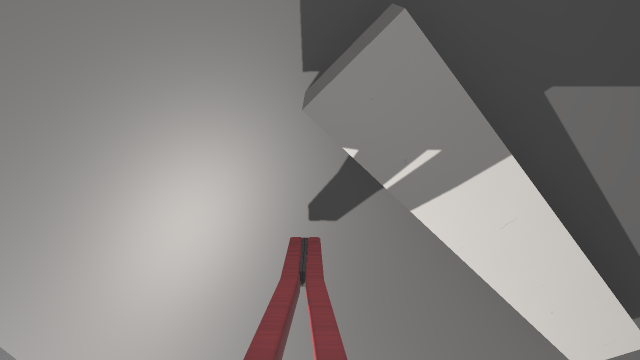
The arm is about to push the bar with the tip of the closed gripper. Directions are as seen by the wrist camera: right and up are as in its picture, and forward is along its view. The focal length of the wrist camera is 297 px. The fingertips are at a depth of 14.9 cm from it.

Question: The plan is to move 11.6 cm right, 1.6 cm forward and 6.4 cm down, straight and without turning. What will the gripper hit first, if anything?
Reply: Nothing

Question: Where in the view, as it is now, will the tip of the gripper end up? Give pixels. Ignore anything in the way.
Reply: (515, 354)

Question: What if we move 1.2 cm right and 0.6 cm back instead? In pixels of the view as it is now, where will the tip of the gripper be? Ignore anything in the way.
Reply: (329, 248)

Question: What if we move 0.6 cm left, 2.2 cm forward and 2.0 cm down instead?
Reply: (297, 272)

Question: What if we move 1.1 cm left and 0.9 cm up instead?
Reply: (283, 228)

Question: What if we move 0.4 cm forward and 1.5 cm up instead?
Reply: (305, 214)

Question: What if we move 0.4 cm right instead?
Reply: (313, 245)

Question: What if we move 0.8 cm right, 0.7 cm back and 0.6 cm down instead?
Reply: (322, 259)
